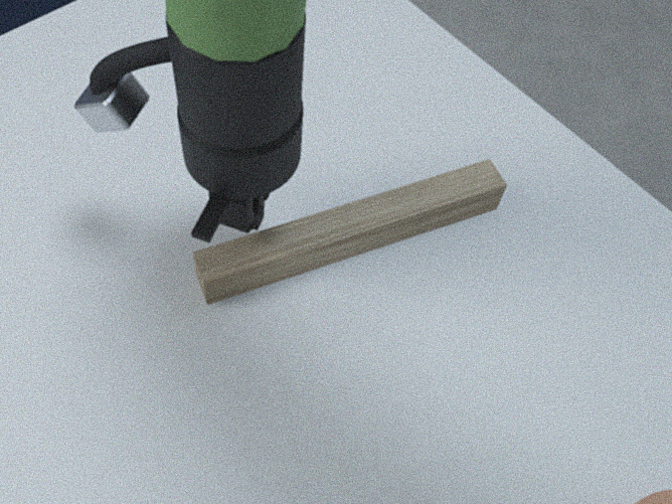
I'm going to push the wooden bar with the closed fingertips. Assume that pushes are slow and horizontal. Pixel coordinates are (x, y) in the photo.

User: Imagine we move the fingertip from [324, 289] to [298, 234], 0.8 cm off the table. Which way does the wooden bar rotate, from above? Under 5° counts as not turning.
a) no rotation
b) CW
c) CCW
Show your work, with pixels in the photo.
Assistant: In the photo, it goes mostly up.
The center of mass is at [353, 229]. Projected to the push's height, it's at [351, 235].
The push's line passes left of the center of mass.
Pushing up, left of the center of mass, turns it clockwise.
Answer: b
